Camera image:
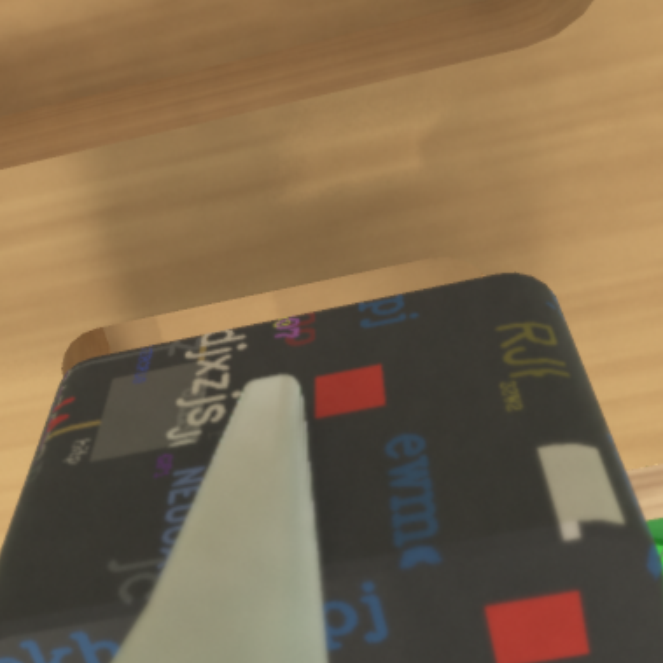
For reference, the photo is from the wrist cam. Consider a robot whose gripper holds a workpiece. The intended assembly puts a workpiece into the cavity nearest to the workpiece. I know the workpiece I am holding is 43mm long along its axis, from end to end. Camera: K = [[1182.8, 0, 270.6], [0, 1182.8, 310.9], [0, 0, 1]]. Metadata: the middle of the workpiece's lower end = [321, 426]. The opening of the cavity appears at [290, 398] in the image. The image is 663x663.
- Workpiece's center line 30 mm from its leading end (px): [325, 612]
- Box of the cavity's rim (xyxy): [47, 246, 523, 529]
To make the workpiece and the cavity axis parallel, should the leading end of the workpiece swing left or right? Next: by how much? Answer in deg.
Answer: 0°
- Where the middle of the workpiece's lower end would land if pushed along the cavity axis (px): [319, 321]
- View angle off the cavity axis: 32°
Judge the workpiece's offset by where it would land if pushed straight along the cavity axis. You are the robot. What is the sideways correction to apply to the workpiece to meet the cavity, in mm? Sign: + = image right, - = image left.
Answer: -3.9 mm
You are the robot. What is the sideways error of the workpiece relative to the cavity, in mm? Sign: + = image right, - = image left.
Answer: +3.9 mm
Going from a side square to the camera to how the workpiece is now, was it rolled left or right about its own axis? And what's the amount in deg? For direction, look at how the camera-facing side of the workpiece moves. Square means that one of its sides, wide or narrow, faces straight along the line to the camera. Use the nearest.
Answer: Left, 12°
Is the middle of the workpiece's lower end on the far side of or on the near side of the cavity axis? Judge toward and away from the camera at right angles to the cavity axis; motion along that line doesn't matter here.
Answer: Near side
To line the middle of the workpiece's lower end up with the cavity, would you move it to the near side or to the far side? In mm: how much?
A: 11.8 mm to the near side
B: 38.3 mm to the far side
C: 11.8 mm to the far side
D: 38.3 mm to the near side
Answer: C
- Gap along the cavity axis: 24.6 mm
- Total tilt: 0°
